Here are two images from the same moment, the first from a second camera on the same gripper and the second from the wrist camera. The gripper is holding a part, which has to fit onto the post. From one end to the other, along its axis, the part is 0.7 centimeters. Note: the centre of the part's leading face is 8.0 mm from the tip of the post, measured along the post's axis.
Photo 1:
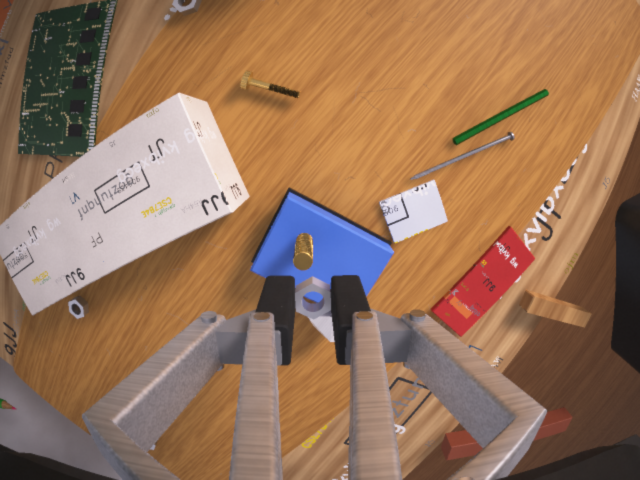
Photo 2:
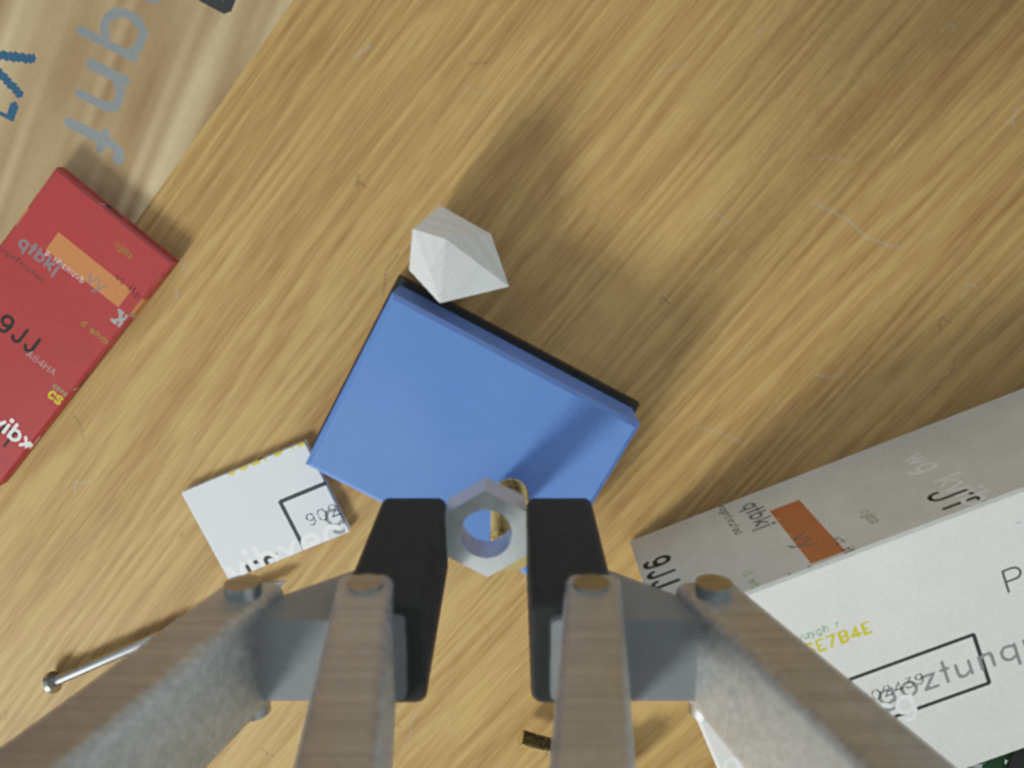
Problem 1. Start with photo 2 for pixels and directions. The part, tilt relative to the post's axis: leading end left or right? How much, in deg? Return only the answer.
0°
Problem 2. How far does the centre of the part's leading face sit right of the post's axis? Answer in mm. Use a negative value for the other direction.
-4.2
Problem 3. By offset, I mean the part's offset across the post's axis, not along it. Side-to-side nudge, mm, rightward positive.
4.2 mm
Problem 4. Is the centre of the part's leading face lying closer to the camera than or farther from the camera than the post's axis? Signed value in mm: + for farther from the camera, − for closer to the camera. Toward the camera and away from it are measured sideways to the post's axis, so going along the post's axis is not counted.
-10.0
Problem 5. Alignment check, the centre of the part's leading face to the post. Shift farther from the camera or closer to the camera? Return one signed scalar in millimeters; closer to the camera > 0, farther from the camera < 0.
-10.0
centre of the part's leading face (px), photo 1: (312, 293)
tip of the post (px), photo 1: (302, 261)
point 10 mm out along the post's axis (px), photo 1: (302, 271)
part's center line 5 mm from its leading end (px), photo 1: (313, 299)
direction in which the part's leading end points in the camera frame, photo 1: [-0.02, -0.29, 0.96]
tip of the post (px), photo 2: (510, 553)
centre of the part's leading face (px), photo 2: (487, 517)
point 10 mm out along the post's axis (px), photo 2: (510, 578)
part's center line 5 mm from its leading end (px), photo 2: (486, 529)
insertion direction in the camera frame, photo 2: [0.00, -0.23, 0.97]
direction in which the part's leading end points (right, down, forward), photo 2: [0.00, -0.23, 0.97]
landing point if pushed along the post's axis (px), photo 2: (488, 500)
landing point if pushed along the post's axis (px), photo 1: (312, 285)
